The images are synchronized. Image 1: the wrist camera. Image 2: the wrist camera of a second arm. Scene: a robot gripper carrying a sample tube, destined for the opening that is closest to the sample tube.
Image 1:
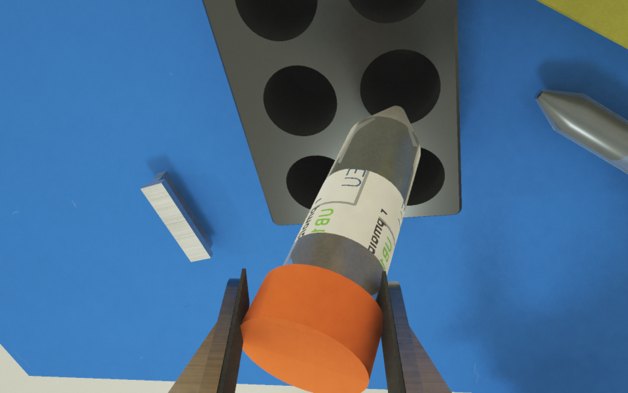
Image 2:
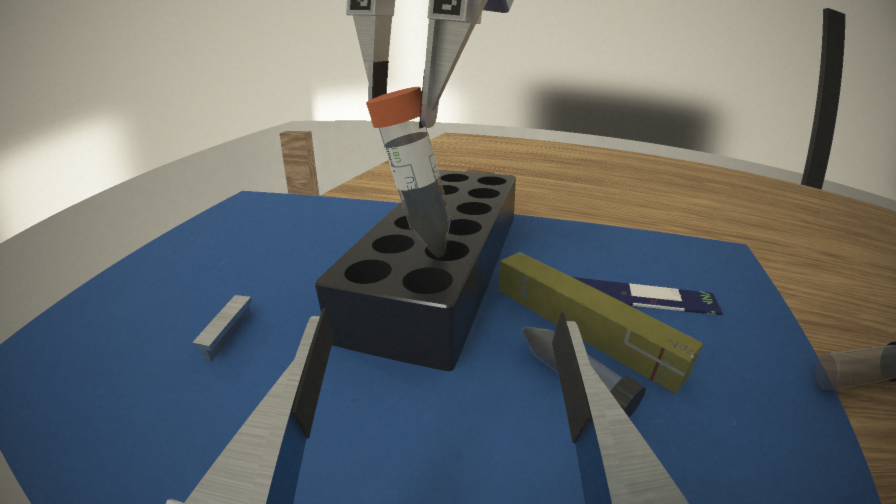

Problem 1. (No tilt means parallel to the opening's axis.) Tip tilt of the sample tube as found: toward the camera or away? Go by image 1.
As found, the tip is tilted 7° toward the camera.

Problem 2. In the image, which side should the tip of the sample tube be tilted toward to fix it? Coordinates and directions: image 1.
Left

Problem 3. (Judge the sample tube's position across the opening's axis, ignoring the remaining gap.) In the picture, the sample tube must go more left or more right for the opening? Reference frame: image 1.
More right

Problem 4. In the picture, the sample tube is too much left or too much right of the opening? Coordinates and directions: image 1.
Too much left

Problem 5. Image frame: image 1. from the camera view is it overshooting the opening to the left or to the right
to the left

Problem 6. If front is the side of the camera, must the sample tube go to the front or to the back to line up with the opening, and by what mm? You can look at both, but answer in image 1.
To the front, 7 mm.
